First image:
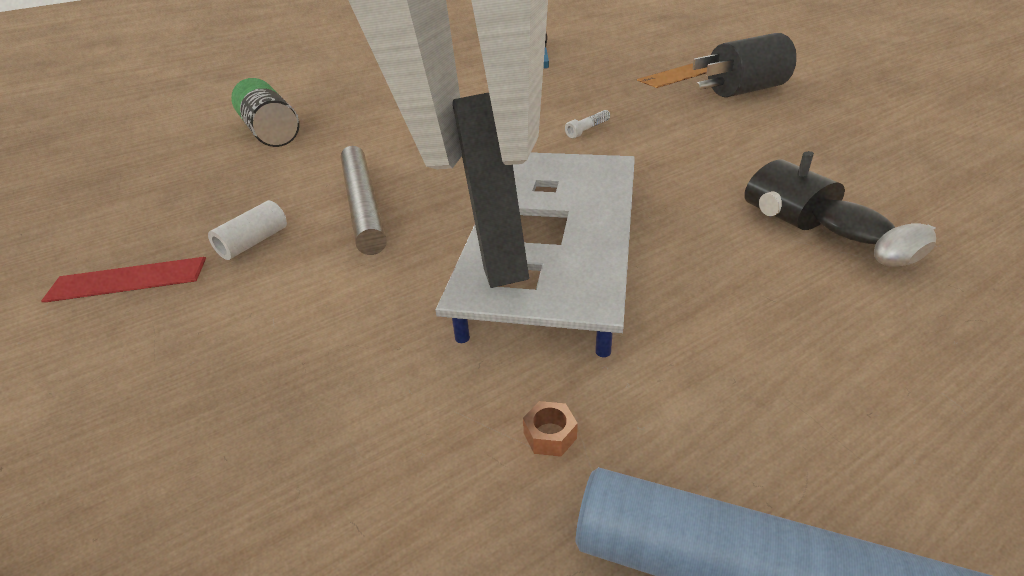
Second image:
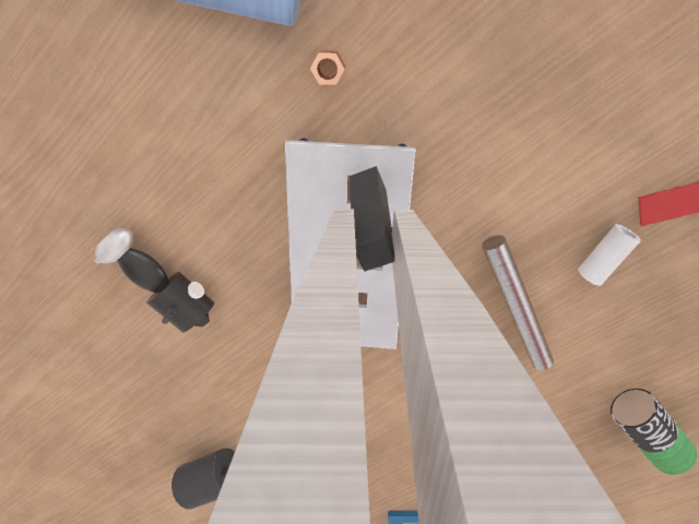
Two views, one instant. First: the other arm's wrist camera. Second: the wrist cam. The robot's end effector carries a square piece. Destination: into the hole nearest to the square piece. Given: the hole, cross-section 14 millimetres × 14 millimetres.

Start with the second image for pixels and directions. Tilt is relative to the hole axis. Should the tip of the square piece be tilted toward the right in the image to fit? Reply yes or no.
yes

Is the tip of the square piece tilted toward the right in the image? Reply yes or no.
no

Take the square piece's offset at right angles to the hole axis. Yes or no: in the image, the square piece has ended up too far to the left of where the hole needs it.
No

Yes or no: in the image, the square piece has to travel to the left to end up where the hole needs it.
Yes

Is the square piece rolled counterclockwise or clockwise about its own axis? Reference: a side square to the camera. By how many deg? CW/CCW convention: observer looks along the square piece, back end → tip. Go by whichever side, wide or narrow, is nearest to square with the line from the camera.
counterclockwise, 16°

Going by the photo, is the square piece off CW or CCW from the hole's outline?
It's off 23° CCW.

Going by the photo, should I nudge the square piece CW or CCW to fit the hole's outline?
Nudge it 23° CW.

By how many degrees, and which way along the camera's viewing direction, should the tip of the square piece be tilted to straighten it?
4° away from the camera

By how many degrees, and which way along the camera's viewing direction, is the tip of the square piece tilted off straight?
4° toward the camera

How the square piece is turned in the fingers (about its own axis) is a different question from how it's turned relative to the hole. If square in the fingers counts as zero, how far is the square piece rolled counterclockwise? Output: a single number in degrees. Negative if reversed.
23

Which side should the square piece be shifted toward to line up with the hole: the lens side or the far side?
the far side
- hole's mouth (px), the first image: (518, 274)
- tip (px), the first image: (506, 275)
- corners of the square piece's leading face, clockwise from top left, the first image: (486, 271), (519, 263), (527, 280), (492, 287)
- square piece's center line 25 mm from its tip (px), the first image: (494, 204)
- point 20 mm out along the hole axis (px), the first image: (515, 222)
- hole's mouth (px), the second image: (362, 190)
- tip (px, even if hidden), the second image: (368, 182)
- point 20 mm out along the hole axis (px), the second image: (359, 209)
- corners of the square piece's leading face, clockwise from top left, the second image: (351, 175), (375, 167), (384, 188), (360, 196)
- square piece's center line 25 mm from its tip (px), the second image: (370, 210)
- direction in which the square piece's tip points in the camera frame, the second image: [-0.01, -0.58, 0.82]
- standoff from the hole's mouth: 4 mm
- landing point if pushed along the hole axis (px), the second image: (368, 178)
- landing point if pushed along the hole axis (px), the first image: (506, 285)

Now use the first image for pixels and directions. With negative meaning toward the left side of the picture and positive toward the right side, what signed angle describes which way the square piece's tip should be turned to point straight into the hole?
-5°

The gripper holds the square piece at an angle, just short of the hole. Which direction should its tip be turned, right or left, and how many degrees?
Left, 5 degrees

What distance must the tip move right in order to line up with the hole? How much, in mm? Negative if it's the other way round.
4
